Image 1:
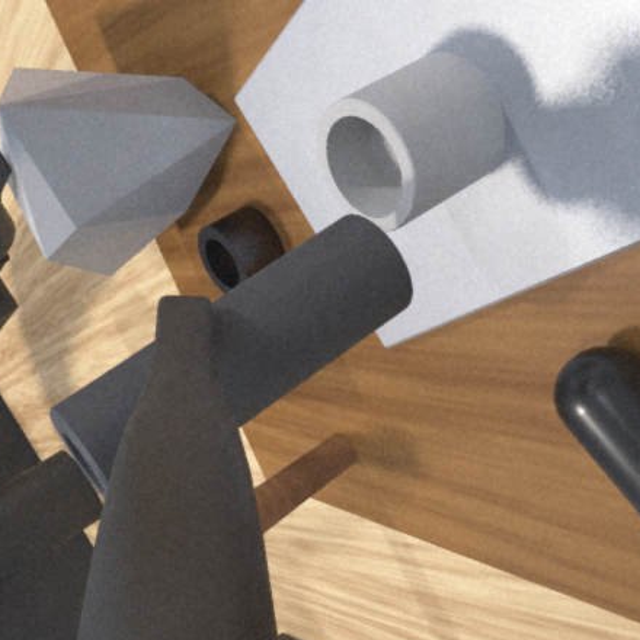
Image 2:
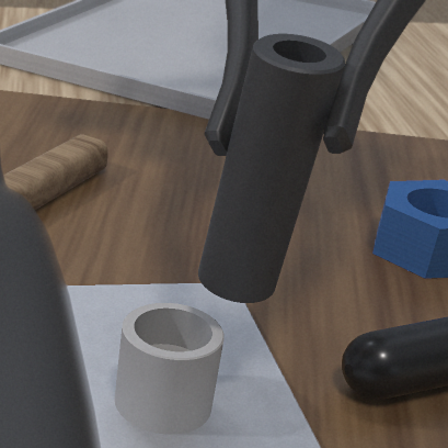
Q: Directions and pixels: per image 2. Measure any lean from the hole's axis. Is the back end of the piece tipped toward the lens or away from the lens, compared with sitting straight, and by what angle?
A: Toward the lens, 5°

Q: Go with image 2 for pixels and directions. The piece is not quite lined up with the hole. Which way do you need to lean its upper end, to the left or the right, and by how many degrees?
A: To the left, 4°

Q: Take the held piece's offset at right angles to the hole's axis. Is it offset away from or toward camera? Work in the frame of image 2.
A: Away

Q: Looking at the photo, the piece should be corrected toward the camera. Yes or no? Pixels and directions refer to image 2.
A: Yes

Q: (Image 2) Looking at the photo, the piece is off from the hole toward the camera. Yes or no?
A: No

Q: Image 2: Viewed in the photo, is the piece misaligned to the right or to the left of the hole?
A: Right

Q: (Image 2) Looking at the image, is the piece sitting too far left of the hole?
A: No
